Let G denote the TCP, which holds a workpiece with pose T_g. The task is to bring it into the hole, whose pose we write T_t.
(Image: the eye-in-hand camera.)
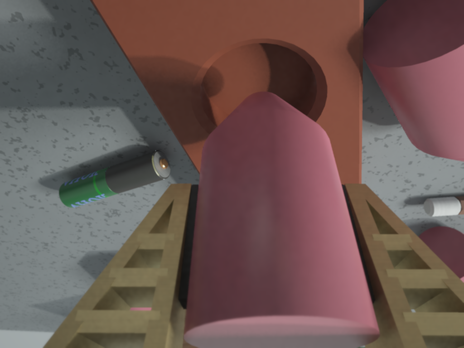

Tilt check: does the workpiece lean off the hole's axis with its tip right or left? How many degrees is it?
0 degrees
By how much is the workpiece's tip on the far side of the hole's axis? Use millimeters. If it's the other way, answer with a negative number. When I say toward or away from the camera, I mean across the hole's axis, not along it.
0.8
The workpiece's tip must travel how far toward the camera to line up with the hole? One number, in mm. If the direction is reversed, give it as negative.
0.8
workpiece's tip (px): (261, 108)
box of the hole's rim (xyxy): [199, 48, 318, 144]
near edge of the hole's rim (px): (253, 48)
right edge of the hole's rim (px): (318, 97)
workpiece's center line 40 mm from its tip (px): (274, 278)
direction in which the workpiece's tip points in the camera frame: [0.01, -0.78, 0.63]
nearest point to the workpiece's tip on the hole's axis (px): (258, 106)
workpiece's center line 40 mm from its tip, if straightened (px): (275, 276)
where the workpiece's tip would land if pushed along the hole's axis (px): (261, 105)
